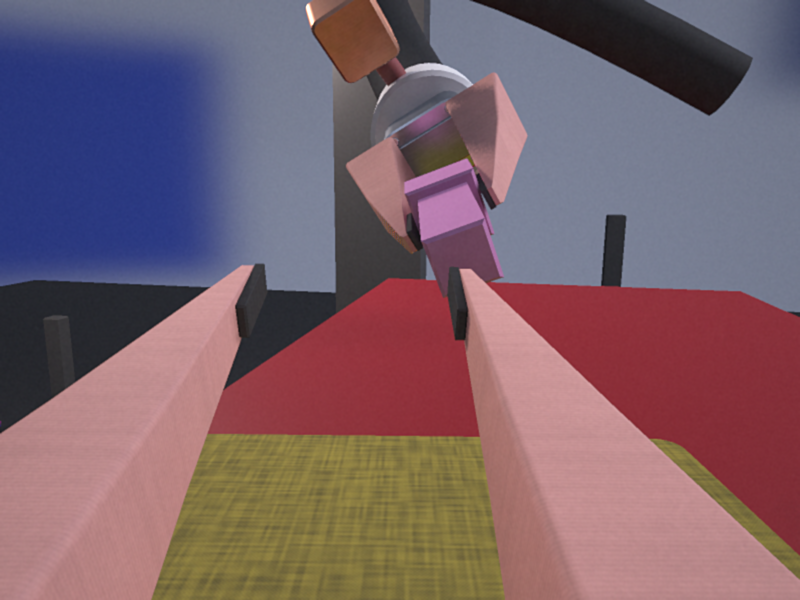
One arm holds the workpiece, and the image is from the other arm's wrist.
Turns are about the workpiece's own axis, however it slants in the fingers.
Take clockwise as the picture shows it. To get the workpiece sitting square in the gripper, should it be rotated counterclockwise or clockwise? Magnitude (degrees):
10 degrees counterclockwise
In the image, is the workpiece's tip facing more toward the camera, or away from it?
Toward
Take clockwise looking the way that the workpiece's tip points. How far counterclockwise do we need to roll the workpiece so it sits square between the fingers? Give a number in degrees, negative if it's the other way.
-10
